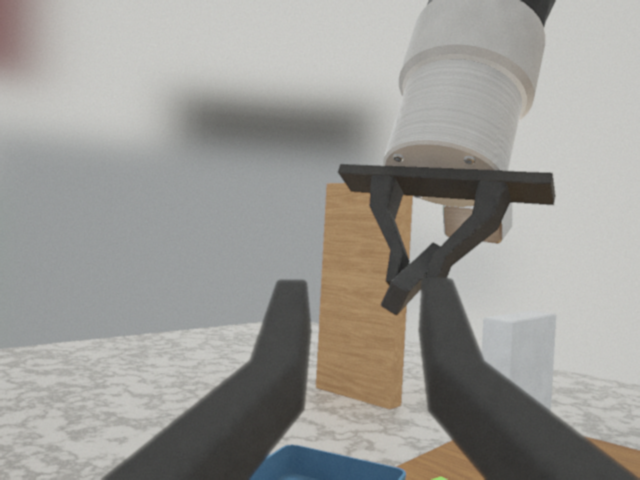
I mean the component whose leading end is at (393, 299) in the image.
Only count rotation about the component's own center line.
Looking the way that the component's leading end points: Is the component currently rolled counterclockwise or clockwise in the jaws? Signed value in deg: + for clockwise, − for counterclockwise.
-25
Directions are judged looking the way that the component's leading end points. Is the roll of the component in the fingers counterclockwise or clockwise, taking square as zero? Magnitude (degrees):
counterclockwise, 25°
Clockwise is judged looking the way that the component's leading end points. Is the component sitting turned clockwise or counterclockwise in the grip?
counterclockwise
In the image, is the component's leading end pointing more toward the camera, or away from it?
toward
